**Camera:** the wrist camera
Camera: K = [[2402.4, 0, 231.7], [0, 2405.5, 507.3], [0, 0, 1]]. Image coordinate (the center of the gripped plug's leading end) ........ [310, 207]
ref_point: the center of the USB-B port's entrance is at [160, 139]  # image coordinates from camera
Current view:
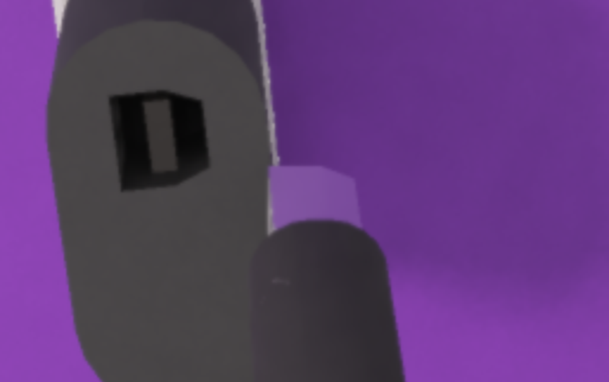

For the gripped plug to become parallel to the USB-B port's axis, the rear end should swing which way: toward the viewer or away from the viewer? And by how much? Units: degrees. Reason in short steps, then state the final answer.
If it were straight, the gripped plug would be seen about 20° from end-on
It's seen about 27° from end-on
Its rear end leans 27 - 20 = 7° away from the viewer, so its tip points toward the viewer
Answer: Toward, 7°

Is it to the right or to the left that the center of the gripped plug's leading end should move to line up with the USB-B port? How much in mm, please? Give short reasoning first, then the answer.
Tip at [310, 207], USB-B port at [160, 139]
Gap along the axis ≈ 5.7 mm
Pushed straight in, it lands at [307, 185]
Its miss has a component of 144.5 px to the right
Scale that way ≈ 11.46 px/mm
Offset = 144.5 / 11.46 = 12.6 mm
Answer: Left, 12.6 mm

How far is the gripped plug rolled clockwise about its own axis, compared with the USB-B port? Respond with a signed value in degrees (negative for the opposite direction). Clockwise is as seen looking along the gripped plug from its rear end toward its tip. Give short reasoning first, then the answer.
Across its tip, its midline runs from [267, 207] to [352, 207]
Matched to the USB-B port, that would run from [267, 211] to [352, 202]
So it's rolled about 7° clockwise
Answer: 7

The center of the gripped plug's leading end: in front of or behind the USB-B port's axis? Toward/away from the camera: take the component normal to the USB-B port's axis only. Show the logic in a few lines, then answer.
Tip at [310, 207], USB-B port at [160, 139]
Gap along the axis ≈ 5.7 mm
Pushed straight in, it lands at [307, 185]
Its miss has a component of 53.2 px away from the viewer
Scale that way ≈ 10.98 px/mm
Offset = 53.2 / 10.98 = 4.8 mm
Answer: Behind
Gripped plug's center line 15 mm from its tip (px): [319, 291]
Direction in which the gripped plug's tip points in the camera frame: [-0.02, -0.55, 0.83]
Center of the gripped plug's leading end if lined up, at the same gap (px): [159, 160]
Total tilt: 7°
